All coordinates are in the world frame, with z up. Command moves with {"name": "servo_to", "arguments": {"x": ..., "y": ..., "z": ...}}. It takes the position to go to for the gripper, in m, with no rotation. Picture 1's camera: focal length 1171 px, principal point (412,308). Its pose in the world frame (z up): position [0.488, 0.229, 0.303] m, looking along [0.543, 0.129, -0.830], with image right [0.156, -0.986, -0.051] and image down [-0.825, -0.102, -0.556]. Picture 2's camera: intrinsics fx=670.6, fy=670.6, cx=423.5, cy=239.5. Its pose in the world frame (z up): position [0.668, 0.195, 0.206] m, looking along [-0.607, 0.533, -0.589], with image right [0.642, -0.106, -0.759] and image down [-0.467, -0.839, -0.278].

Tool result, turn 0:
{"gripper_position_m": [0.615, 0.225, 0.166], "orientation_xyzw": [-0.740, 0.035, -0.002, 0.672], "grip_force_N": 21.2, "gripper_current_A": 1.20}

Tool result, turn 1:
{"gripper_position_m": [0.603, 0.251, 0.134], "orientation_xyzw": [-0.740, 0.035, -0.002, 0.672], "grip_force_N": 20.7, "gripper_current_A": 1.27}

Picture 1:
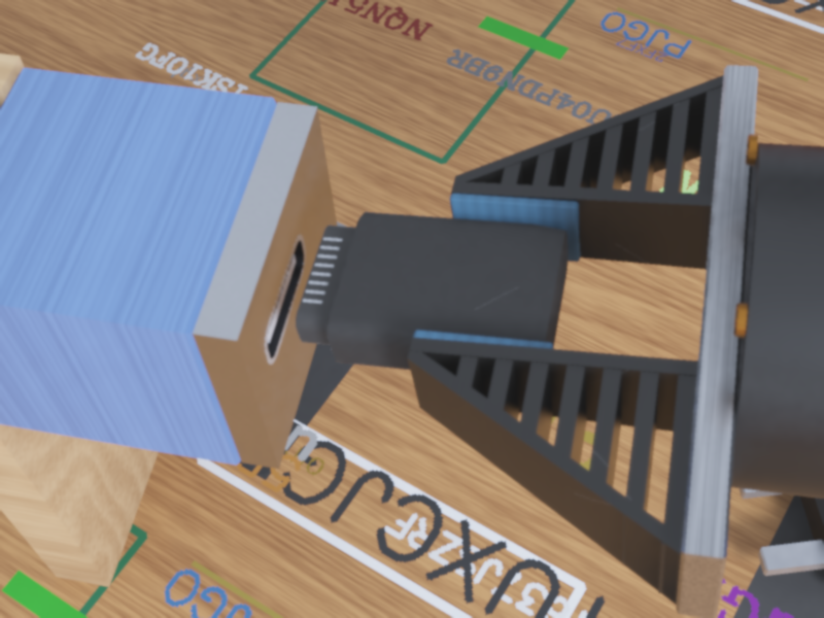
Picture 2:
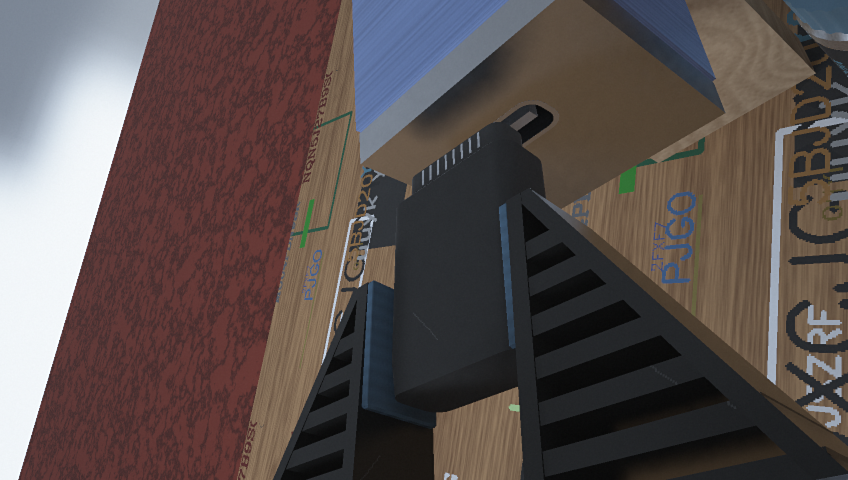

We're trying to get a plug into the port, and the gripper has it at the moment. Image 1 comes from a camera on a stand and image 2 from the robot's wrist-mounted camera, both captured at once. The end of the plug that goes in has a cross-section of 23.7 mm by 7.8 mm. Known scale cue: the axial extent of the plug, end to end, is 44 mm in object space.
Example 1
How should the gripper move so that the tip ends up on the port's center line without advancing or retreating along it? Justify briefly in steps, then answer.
Now at [0.603, 0.251, 0.134]
Move by [0.001, 0.000, -0.009]
x: 0.603 + 0.001 = 0.604
y: 0.251 + 0.000 = 0.251
z: 0.134 - 0.009 = 0.125
Answer: {"name": "servo_to", "arguments": {"x": 0.604, "y": 0.251, "z": 0.125}}
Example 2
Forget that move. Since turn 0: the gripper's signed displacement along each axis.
[-0.012, 0.026, -0.032]
